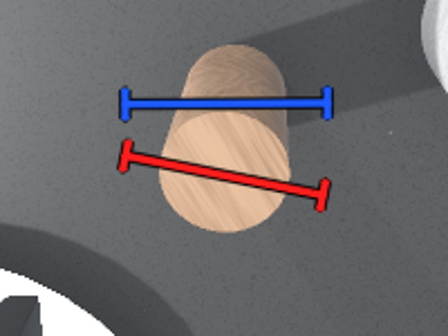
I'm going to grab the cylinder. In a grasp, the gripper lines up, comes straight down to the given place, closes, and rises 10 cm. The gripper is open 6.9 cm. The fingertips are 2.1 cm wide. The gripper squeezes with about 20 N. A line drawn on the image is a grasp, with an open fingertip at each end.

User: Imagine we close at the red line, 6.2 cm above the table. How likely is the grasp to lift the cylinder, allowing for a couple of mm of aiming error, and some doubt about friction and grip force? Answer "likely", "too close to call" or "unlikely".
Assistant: likely
